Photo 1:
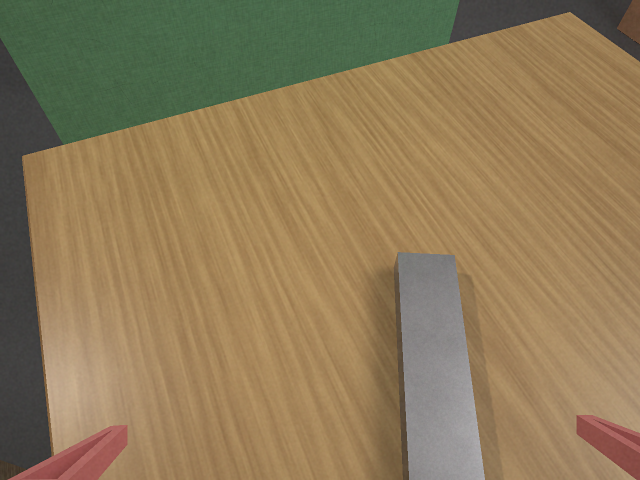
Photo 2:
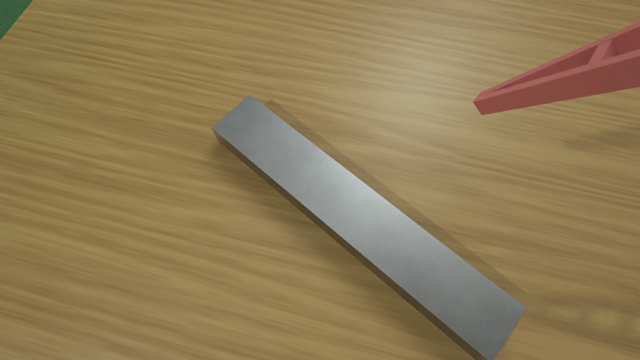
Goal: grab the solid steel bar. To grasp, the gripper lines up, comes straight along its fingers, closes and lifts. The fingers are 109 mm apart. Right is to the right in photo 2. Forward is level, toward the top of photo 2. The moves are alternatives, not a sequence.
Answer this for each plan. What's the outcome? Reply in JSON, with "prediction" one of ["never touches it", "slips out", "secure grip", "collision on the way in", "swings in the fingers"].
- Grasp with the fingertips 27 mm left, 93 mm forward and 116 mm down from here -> {"prediction": "never touches it"}
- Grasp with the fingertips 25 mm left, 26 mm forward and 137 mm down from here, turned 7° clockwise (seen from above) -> {"prediction": "collision on the way in"}
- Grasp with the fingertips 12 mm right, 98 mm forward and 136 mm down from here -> {"prediction": "swings in the fingers"}
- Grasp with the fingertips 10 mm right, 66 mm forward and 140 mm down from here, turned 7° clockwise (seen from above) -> {"prediction": "secure grip"}
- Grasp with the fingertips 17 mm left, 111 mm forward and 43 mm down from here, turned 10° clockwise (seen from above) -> {"prediction": "never touches it"}
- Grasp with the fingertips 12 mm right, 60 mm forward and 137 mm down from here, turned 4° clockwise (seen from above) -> {"prediction": "secure grip"}
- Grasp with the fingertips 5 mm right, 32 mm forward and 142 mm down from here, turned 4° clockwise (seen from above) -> {"prediction": "swings in the fingers"}
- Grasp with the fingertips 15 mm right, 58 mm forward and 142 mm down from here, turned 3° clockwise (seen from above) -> {"prediction": "secure grip"}
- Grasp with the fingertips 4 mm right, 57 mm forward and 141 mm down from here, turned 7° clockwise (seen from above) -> {"prediction": "secure grip"}
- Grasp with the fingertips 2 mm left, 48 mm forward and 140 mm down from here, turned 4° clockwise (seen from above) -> {"prediction": "secure grip"}
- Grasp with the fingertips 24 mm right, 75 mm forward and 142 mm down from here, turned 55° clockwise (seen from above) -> {"prediction": "collision on the way in"}
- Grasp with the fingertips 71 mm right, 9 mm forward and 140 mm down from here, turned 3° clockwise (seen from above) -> {"prediction": "swings in the fingers"}
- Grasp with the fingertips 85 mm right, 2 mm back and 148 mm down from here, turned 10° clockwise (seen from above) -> {"prediction": "collision on the way in"}
